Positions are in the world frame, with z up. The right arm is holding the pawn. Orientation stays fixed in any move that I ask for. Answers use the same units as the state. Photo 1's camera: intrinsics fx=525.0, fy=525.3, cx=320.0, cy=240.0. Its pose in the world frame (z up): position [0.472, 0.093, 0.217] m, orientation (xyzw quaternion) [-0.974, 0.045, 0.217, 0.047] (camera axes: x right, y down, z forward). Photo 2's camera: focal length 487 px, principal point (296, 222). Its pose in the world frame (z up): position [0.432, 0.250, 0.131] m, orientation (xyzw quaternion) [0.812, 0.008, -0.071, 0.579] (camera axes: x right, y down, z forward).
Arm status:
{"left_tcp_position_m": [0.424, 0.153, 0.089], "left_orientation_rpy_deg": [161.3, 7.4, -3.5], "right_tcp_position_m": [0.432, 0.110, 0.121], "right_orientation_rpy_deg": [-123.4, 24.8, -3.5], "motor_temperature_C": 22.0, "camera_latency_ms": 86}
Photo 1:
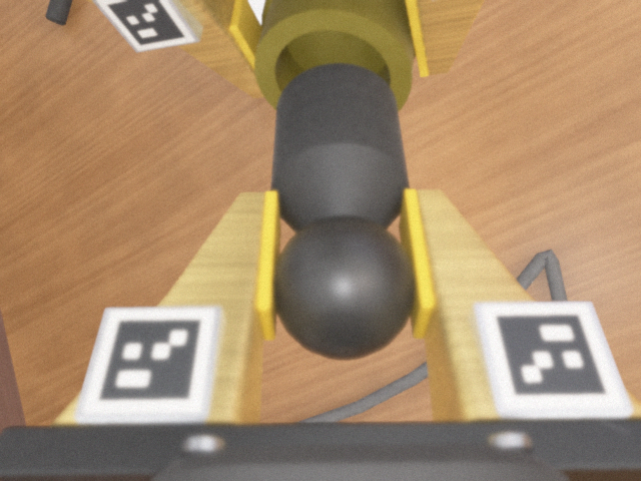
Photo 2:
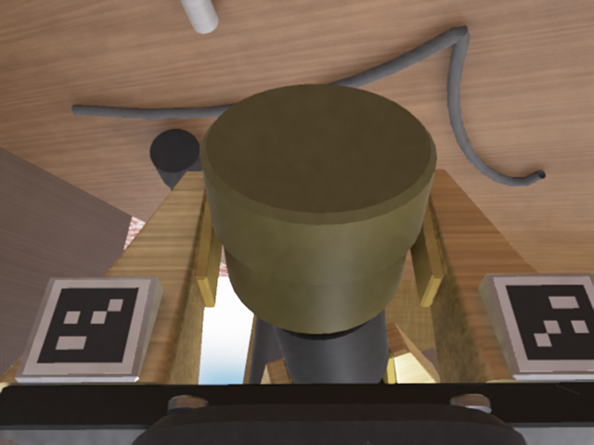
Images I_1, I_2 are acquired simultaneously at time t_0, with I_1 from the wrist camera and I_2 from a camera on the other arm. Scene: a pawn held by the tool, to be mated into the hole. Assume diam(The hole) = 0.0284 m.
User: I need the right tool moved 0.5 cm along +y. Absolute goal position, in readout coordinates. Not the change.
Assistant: [0.432, 0.115, 0.121]
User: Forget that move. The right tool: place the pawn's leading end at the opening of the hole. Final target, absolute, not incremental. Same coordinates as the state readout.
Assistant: [0.430, 0.121, 0.116]
